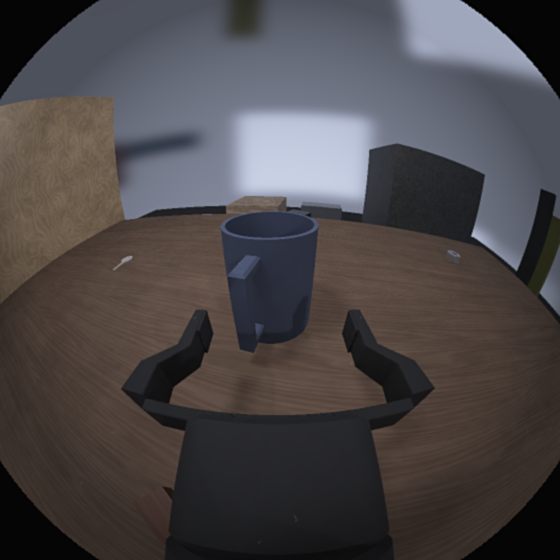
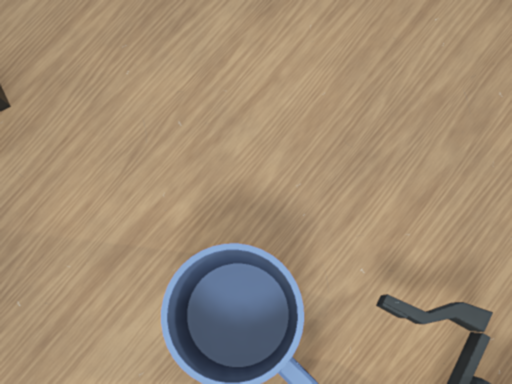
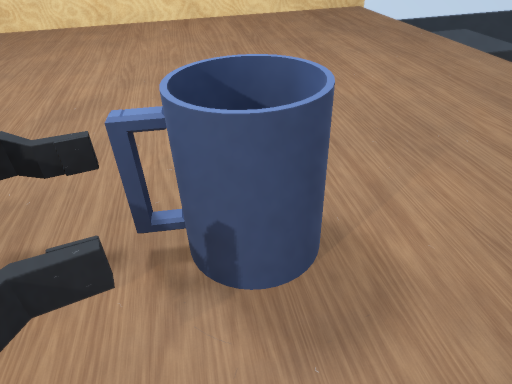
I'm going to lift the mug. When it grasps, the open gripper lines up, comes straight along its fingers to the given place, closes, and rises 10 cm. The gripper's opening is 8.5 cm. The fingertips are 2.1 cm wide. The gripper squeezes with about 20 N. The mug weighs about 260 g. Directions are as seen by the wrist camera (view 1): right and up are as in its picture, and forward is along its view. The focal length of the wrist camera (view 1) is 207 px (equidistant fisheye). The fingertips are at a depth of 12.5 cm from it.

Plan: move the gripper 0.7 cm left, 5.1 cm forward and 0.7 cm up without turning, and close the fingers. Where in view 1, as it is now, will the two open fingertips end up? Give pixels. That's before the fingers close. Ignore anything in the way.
[221, 302] and [319, 302]

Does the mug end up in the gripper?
Yes.

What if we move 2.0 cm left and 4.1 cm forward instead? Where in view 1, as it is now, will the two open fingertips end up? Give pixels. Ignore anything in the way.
[203, 311] and [305, 312]

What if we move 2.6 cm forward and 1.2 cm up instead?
[221, 300] and [334, 300]
